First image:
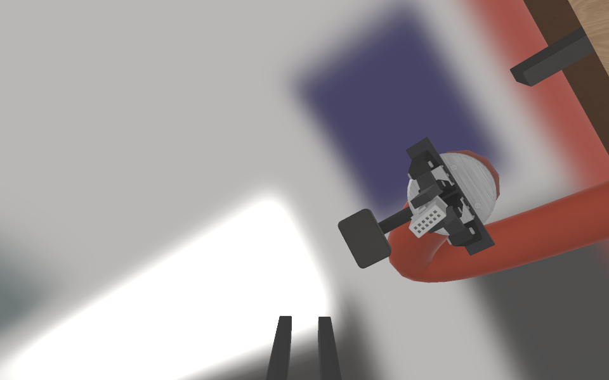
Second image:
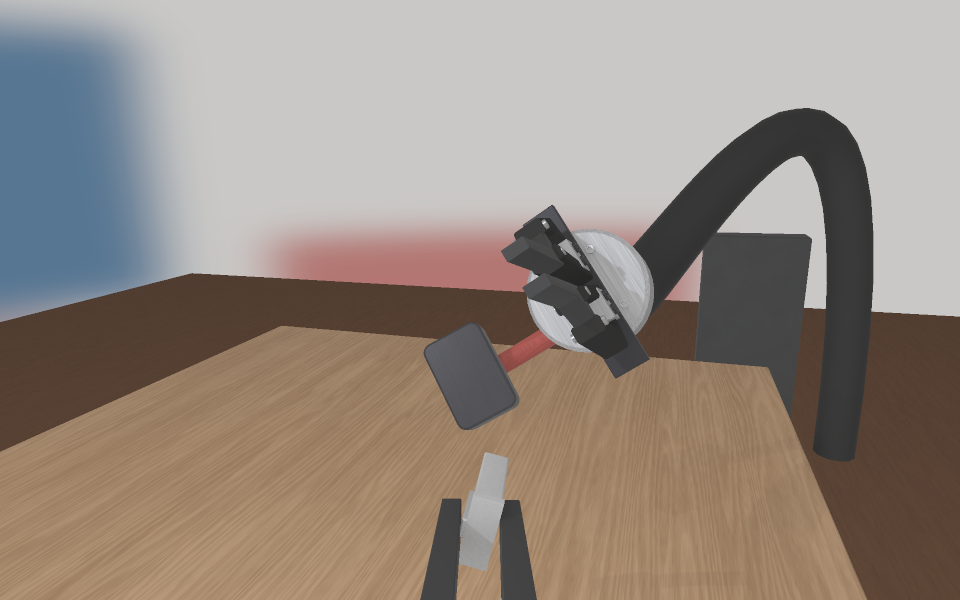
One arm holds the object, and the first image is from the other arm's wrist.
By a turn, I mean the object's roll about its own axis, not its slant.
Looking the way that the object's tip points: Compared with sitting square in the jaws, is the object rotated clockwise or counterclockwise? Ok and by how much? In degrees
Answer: clockwise, 12°
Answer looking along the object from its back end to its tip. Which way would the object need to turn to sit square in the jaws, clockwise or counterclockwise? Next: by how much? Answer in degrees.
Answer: counterclockwise, 12°
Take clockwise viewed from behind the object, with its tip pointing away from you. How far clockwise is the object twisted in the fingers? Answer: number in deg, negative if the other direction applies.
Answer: 12
